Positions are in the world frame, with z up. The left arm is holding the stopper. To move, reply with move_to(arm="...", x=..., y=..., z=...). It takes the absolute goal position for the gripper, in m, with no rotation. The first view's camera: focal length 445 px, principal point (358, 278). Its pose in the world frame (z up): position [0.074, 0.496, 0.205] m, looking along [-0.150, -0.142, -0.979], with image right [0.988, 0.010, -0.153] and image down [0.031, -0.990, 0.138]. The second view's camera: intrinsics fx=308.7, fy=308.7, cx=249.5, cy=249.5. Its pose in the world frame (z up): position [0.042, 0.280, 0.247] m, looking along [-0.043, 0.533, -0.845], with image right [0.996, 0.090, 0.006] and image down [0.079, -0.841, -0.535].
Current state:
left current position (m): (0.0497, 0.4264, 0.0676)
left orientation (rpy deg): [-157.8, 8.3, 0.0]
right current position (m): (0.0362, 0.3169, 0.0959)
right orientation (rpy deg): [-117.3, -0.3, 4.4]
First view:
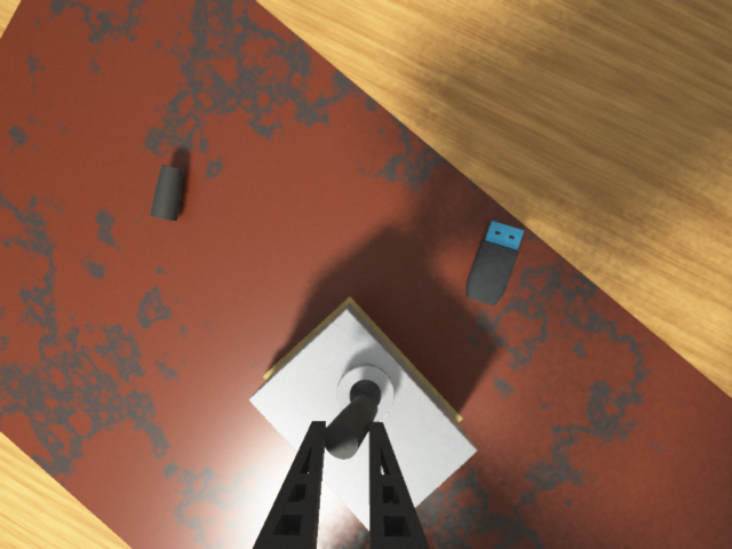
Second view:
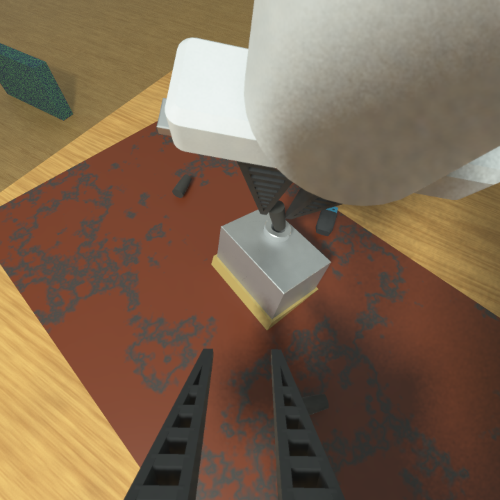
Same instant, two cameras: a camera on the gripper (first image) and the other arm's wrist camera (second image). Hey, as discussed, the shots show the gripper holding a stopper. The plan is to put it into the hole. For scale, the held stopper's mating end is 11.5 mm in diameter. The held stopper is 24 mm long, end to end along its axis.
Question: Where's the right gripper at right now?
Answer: (0.0362, 0.3169, 0.0959)
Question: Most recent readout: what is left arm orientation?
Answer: [-157.8, 8.3, 0.0]
